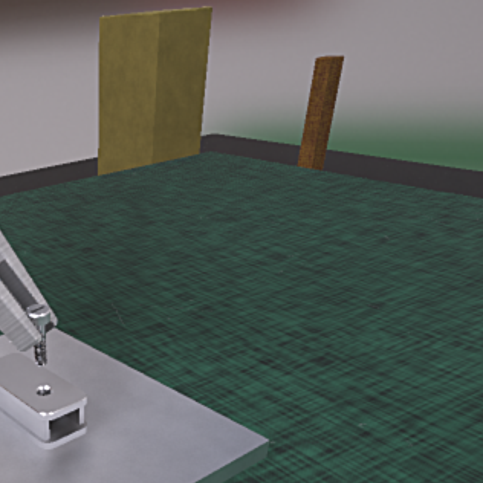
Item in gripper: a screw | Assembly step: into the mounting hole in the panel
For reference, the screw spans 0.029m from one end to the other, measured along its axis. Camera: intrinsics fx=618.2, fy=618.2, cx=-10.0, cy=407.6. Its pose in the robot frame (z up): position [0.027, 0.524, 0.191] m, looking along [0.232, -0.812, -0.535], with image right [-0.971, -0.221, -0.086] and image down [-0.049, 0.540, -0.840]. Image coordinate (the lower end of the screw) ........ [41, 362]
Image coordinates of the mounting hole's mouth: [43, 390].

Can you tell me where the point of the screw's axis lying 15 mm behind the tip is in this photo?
[39, 336]

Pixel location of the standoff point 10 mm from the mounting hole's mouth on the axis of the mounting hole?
[43, 373]

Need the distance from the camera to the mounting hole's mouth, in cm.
31.0 cm

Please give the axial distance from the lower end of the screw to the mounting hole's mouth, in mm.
16.3

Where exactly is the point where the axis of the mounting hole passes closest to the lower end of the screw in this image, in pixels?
[42, 362]

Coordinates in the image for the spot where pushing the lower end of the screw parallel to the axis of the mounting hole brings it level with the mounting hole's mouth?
[42, 391]

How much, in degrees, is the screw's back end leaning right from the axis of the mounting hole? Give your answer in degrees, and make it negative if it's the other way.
-1

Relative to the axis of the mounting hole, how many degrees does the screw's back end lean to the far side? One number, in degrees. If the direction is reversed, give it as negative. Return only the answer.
-6

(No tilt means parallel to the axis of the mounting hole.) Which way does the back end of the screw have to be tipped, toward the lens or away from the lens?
Away from the lens

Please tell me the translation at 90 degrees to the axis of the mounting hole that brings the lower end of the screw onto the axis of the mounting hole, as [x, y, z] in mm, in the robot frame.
[-0.6, -0.7, 0.0]

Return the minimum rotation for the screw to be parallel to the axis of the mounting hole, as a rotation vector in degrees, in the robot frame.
[6, 0, 0]
